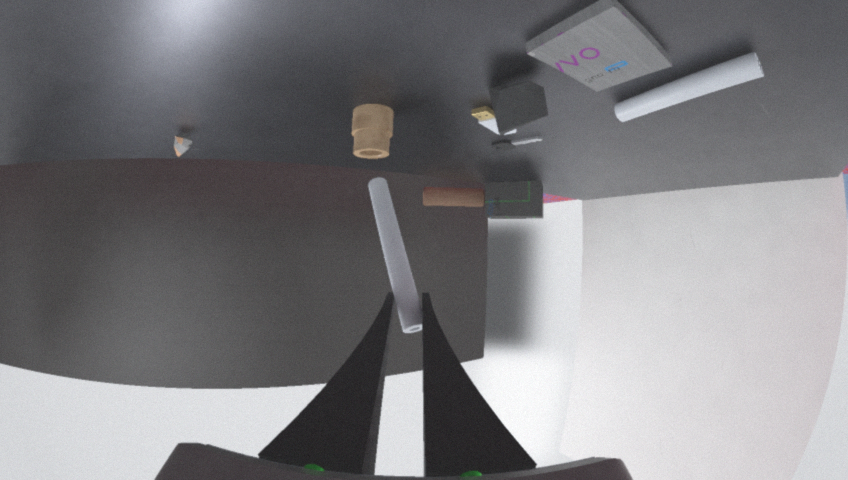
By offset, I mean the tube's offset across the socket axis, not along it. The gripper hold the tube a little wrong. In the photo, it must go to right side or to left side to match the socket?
Left side
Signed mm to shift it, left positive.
5.2 mm
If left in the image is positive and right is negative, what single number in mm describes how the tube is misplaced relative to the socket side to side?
-5.2 mm
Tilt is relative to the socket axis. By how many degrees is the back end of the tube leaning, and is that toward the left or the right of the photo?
11°, toward the right.
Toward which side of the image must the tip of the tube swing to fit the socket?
Right
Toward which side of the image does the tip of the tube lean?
Left
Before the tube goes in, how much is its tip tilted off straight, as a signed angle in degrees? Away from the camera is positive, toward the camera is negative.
+32°
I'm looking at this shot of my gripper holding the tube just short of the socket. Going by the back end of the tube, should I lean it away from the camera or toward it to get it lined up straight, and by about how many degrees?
Away from the camera, 32°
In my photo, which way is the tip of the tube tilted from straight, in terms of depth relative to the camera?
Away from the camera
